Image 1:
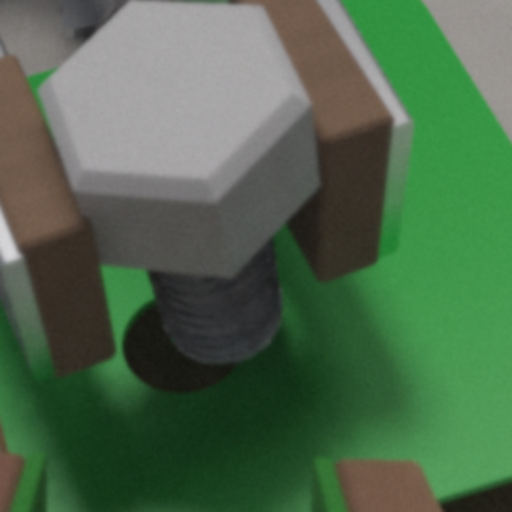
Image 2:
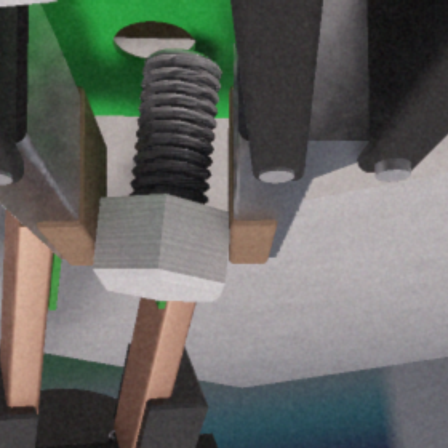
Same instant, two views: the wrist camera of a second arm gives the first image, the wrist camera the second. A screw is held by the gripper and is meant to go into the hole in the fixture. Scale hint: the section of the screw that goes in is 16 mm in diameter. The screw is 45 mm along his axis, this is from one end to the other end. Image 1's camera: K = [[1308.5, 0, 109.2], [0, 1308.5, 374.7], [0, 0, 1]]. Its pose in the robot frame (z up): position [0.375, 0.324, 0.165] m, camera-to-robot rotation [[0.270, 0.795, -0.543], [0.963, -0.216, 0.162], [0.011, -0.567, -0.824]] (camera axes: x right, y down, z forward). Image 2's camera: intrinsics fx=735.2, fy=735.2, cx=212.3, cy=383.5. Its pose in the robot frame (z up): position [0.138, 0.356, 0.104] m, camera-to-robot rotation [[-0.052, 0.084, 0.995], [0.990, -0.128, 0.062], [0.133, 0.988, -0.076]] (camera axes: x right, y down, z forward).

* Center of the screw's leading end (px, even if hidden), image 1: (223, 314)
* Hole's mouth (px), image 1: (182, 341)
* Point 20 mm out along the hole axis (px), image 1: (171, 248)
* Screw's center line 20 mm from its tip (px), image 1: (202, 228)
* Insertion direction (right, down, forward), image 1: [0.11, 0.53, 0.84]
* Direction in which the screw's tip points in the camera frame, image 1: [0.20, 0.46, 0.86]
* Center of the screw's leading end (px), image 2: (183, 66)
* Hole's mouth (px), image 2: (154, 44)
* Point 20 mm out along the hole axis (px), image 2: (154, 141)
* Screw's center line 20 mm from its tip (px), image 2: (172, 164)
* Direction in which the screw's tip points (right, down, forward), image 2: [0.10, -0.99, 0.04]
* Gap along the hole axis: 4.2 mm
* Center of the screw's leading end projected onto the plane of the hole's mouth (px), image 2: (183, 46)
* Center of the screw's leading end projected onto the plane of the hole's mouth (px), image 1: (225, 332)

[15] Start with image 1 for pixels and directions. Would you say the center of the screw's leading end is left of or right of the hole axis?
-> Right

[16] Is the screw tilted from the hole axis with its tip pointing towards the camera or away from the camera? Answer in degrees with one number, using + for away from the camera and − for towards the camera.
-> 4

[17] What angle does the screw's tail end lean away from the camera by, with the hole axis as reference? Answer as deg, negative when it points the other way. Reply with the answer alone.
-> -4

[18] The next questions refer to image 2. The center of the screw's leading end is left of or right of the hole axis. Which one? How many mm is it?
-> 5.7 mm right
